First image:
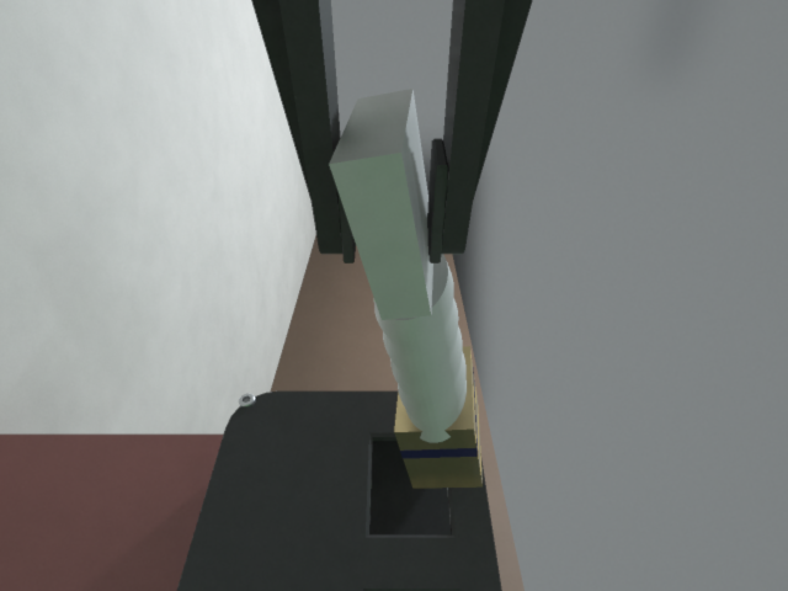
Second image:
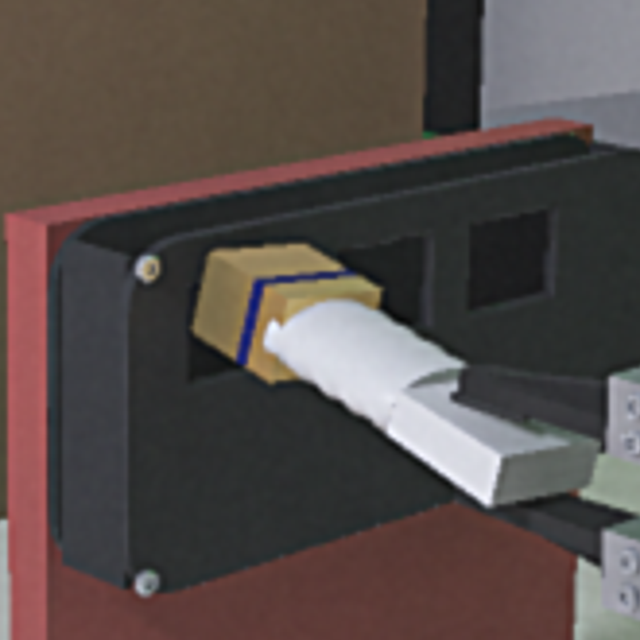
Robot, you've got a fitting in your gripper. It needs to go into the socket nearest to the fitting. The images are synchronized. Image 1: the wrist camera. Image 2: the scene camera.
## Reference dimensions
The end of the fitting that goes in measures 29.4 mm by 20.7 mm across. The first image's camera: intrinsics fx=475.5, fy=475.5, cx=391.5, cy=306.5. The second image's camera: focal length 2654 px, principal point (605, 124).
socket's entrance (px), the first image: (409, 480)
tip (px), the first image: (448, 446)
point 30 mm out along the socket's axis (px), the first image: (411, 428)
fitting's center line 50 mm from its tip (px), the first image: (423, 336)
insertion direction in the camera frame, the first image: [0.00, 0.74, 0.68]
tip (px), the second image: (246, 285)
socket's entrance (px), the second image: (243, 323)
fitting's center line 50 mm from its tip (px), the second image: (381, 369)
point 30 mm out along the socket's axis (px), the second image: (327, 348)
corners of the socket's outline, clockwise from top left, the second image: (191, 285), (294, 263), (292, 359), (190, 385)
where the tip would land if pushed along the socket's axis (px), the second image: (222, 278)
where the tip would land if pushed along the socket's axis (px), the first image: (446, 460)
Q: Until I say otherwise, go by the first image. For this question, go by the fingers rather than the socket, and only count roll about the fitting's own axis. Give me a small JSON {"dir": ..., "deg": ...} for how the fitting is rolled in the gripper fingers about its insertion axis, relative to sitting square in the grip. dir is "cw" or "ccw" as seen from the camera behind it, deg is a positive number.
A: {"dir": "cw", "deg": 5}
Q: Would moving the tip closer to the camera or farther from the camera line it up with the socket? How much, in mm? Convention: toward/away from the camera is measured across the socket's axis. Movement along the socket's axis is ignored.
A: closer, 9 mm
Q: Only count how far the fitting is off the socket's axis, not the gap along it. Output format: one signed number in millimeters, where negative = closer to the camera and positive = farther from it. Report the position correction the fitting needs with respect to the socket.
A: -9
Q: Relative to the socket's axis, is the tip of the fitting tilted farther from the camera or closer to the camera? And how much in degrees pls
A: closer, 1°
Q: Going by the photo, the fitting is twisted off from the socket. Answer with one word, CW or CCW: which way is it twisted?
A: CW
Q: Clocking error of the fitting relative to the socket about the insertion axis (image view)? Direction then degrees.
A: CW 5 deg
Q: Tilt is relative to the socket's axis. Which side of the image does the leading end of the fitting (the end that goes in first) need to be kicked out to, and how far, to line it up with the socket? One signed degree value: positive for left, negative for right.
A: 12°
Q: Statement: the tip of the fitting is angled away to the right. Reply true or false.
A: true
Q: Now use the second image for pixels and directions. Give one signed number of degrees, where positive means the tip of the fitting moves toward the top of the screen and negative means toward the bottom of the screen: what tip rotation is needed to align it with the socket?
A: -12
